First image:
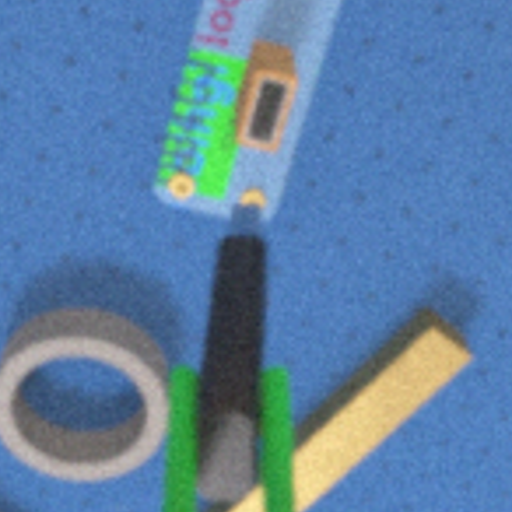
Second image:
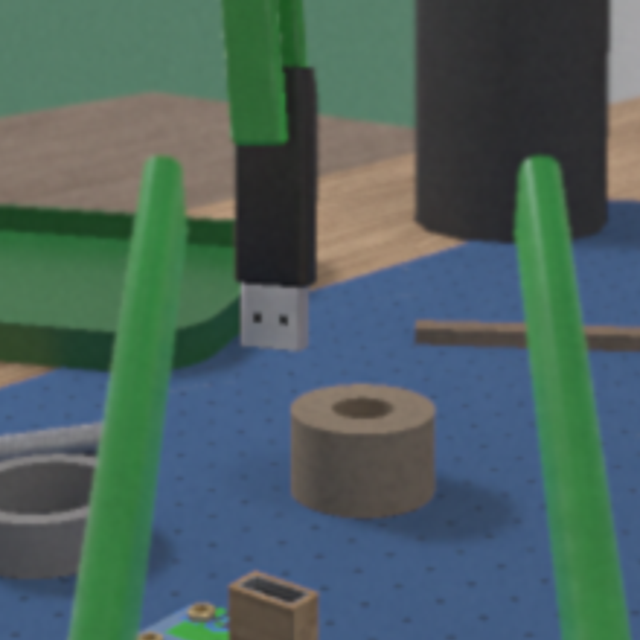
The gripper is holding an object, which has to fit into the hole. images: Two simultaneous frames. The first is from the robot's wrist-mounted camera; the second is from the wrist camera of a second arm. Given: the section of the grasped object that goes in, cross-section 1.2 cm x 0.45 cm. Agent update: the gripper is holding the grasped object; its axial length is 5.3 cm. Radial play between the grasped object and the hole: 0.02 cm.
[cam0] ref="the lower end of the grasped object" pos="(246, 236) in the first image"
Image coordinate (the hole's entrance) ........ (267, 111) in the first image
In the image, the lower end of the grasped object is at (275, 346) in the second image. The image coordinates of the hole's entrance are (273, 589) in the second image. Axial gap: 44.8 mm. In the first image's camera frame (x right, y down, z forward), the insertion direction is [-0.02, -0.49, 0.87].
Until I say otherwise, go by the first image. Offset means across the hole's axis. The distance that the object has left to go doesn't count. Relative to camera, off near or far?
Far

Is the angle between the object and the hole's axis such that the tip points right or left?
Right

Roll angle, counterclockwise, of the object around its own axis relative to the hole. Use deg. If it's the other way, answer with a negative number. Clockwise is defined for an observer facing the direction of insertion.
15

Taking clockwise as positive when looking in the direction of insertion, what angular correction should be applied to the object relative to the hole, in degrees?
15°

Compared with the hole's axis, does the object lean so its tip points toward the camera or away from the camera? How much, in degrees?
Toward, 1°
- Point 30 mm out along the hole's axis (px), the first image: (275, 182)
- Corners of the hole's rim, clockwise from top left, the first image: (263, 79), (288, 85), (270, 143), (246, 137)
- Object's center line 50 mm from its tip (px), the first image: (225, 444)
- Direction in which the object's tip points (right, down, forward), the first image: [0.06, -0.52, 0.85]
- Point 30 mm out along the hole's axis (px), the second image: (273, 434)
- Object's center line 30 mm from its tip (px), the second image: (276, 187)
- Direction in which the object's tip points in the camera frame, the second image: [-0.01, 1.00, 0.01]
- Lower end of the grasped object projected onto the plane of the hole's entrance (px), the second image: (275, 576)
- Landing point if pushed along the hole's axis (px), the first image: (238, 121)

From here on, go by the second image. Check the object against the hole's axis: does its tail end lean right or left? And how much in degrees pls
0°

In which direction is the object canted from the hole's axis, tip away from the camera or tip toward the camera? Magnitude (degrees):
Toward, 5°

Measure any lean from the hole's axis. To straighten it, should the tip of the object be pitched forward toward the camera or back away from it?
The tip should be pitched back away from the camera.
